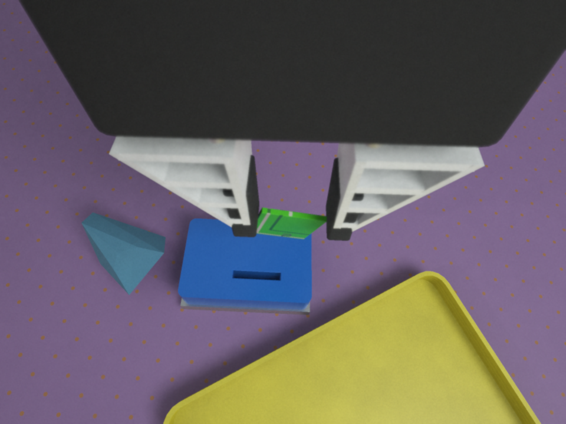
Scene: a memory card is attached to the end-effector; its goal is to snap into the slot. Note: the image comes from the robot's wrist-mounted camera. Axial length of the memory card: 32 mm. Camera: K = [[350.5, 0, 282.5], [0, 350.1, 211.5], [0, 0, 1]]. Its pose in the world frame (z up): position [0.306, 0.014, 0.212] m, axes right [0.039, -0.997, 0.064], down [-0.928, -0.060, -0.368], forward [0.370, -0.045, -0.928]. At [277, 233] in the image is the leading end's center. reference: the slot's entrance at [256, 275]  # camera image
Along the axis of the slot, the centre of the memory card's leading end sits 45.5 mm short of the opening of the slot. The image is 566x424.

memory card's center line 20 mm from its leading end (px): [287, 222]
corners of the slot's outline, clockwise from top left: [233, 270], [280, 272], [280, 280], [232, 277]
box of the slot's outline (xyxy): [232, 270, 280, 280]
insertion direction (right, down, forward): [-0.07, 0.46, 0.88]
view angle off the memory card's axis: 17°
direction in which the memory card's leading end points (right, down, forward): [-0.21, 0.28, 0.94]
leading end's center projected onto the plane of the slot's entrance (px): [273, 267]
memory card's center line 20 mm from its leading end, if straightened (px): [280, 213]
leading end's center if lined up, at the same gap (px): [256, 243]
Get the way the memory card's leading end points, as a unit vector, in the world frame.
[0.08, 0.15, -0.98]
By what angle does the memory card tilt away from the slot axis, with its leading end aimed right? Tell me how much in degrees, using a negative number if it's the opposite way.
-9
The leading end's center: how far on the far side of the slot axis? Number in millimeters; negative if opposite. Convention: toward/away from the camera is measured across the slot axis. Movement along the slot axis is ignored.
5.1
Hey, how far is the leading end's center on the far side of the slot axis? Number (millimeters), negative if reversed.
5.1
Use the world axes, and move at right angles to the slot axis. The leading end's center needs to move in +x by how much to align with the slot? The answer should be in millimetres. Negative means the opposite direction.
-4.9
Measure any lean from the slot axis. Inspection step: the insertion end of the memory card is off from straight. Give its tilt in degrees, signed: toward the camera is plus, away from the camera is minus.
-11°
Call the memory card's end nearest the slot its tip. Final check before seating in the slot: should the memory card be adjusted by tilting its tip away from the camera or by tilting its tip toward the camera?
It should be adjusted by tilting its tip 11° toward the camera.
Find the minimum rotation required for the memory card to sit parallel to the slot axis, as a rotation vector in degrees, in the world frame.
[-9, 11, 1]
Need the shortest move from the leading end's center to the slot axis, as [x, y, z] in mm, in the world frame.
[-4.9, 8.7, 0.5]
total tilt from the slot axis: 14°
